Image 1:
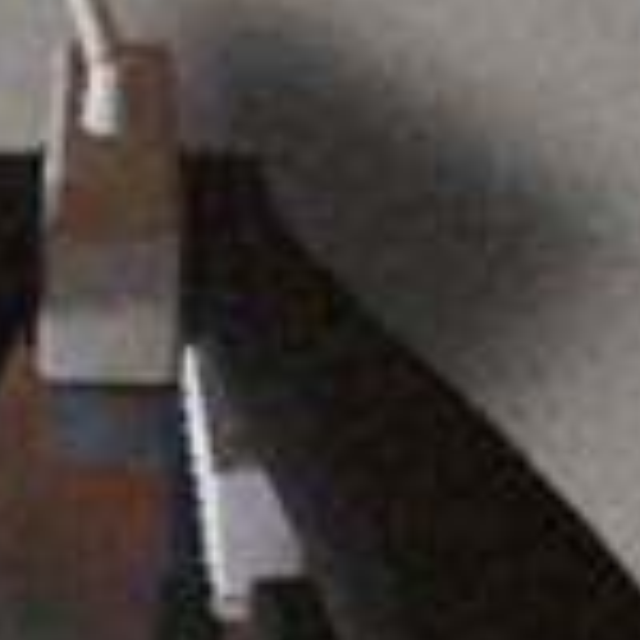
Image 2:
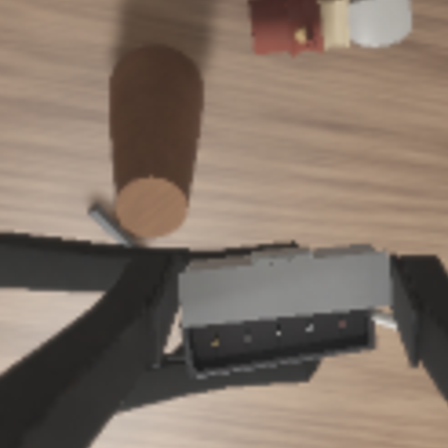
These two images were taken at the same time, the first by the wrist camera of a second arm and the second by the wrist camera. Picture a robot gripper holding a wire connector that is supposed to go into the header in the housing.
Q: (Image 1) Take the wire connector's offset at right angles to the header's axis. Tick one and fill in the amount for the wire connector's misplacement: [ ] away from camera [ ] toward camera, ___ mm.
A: Away from camera, 3.3 mm

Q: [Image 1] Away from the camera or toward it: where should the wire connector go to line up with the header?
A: Toward it

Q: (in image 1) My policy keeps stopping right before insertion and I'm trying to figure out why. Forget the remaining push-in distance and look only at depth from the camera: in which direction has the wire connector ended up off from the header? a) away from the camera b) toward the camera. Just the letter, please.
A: a

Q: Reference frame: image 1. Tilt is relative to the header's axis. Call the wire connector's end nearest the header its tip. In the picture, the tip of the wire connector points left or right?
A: left

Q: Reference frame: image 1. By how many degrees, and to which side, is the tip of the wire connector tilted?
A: 6° to the left

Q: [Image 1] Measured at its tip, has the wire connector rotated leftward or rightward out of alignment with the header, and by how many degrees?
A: Leftward, 6°

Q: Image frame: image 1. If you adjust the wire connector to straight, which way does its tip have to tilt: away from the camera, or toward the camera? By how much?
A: Away from the camera, 2 degrees

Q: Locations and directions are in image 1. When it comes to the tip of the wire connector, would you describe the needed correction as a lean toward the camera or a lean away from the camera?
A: Away

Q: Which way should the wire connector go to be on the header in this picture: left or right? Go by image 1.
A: left

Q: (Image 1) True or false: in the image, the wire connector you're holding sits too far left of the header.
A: False
